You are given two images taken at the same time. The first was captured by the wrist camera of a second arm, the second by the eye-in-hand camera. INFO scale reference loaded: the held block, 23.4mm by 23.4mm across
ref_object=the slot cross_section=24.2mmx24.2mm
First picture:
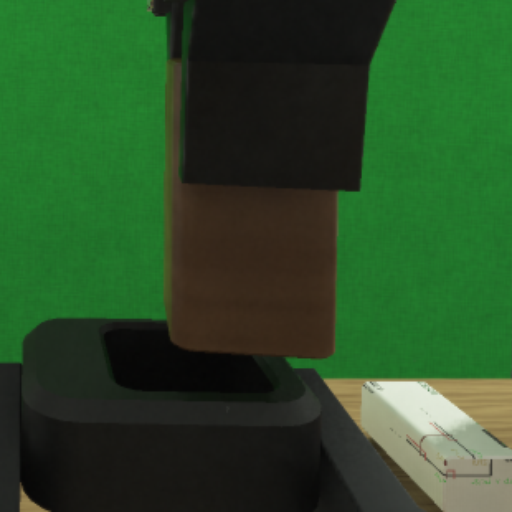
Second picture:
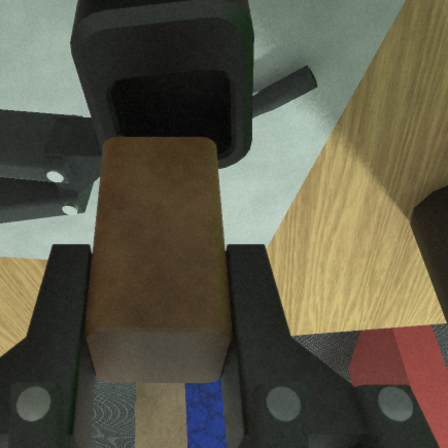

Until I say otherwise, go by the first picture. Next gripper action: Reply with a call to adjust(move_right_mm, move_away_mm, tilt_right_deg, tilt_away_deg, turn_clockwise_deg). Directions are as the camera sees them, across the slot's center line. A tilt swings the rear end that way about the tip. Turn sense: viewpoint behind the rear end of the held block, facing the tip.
adjust(-9.2, 1.9, 1, 0, -7)

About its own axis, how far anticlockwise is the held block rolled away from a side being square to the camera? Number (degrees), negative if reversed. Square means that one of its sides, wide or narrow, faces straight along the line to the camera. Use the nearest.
9
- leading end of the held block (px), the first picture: (241, 324)
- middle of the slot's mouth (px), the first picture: (182, 353)
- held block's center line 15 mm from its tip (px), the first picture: (242, 231)
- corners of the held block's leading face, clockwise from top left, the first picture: (165, 295), (297, 302), (336, 360), (174, 350)
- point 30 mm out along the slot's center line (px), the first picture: (185, 174)
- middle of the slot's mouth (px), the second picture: (174, 122)
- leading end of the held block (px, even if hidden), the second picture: (159, 173)
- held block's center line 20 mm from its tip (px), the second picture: (159, 250)
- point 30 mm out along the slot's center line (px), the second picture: (176, 239)
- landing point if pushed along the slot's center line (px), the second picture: (159, 151)
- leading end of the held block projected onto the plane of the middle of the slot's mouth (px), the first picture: (240, 366)

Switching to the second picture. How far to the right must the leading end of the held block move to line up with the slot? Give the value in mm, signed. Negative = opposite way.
3.3

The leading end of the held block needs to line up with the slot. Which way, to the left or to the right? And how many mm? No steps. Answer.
3.3 mm right
